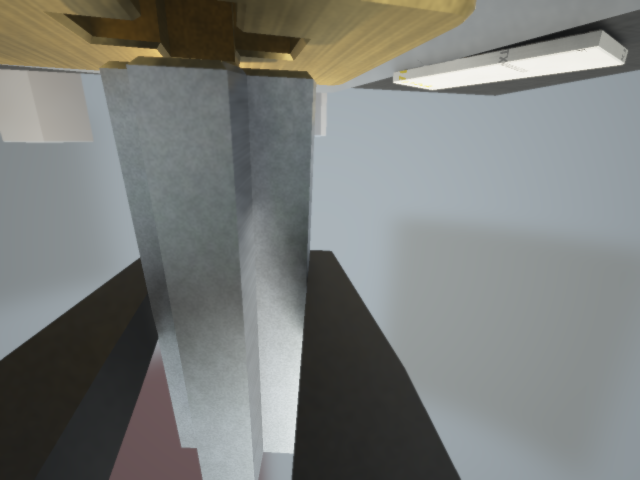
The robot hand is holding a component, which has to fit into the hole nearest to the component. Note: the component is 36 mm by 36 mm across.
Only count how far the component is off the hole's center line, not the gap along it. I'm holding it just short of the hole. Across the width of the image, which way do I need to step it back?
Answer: To the left.
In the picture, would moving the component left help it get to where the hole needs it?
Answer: Yes
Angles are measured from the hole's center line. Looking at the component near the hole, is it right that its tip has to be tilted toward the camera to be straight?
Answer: No
